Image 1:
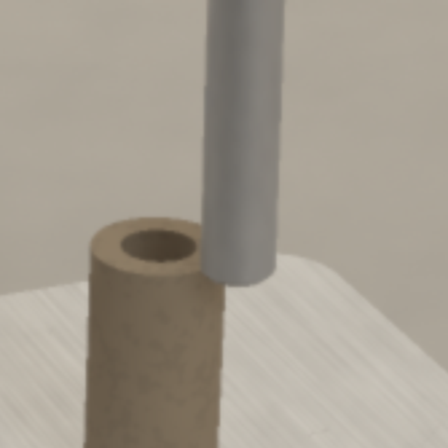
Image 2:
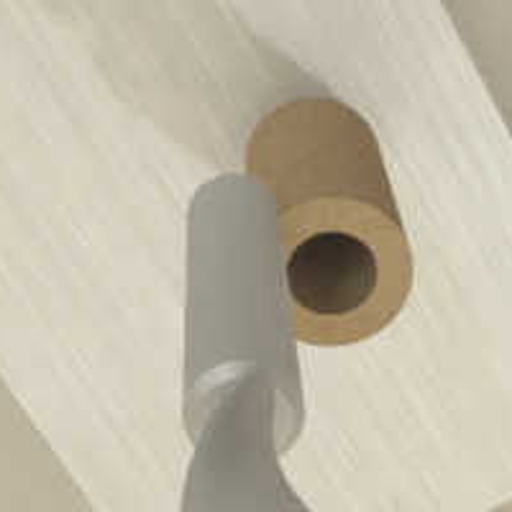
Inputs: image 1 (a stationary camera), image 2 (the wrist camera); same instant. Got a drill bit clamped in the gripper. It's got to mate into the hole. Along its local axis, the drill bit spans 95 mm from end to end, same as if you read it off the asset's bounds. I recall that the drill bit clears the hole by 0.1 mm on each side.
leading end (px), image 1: (237, 273)
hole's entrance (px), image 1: (158, 245)
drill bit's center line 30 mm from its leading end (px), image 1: (244, 55)
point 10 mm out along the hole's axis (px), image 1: (161, 175)
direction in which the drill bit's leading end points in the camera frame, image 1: [-0.04, 0.94, 0.33]
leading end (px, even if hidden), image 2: (232, 212)
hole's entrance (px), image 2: (331, 273)
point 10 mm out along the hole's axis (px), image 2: (338, 315)
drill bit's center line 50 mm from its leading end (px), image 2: (247, 473)
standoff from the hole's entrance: 0.2 mm
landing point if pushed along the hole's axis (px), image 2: (232, 211)
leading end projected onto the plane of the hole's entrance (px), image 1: (237, 275)
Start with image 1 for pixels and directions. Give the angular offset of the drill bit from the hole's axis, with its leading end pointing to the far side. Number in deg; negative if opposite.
0
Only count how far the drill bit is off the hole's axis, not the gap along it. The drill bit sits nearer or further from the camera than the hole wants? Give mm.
Nearer, 8.0 mm.
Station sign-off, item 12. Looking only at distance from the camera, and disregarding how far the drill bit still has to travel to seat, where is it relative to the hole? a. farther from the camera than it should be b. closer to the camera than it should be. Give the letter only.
b
